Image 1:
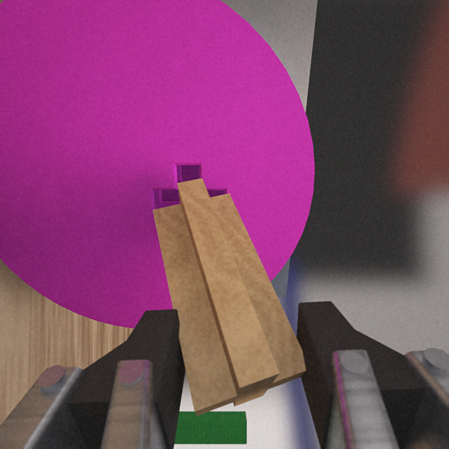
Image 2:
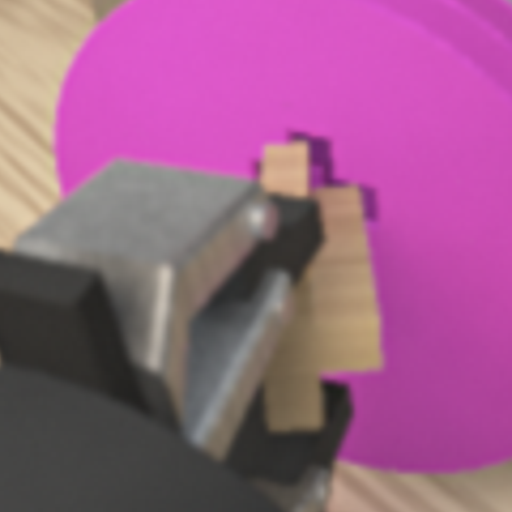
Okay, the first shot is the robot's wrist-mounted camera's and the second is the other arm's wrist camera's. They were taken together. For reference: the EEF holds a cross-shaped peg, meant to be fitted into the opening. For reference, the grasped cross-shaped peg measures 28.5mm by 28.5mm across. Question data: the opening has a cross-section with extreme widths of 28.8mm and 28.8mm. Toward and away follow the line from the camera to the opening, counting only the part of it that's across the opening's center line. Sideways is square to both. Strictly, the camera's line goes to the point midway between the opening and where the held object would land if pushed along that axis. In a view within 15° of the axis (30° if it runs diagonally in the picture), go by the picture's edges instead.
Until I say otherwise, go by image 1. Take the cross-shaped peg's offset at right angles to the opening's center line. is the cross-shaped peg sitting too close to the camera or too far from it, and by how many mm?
too close to the camera, 1.0 mm
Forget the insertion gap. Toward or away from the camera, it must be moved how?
Away from the camera
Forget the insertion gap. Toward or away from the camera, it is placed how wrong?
Too much toward the camera
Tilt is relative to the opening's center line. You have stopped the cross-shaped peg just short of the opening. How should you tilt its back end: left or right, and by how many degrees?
Left, 26.2°
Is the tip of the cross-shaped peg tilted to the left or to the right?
The tip is tilted to the left.
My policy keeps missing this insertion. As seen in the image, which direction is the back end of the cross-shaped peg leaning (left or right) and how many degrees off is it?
Right, 26.2 degrees
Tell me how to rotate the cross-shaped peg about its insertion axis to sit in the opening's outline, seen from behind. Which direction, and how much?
Clockwise, 4.0 degrees
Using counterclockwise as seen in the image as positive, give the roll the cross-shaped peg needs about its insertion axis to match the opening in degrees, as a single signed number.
-4.0
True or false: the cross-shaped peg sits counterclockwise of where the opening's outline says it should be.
True.
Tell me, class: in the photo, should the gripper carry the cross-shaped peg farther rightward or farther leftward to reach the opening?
It should carry it farther leftward.
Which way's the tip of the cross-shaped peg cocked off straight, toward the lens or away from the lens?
Toward
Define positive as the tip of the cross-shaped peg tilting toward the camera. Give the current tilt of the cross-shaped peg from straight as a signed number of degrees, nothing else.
20.7
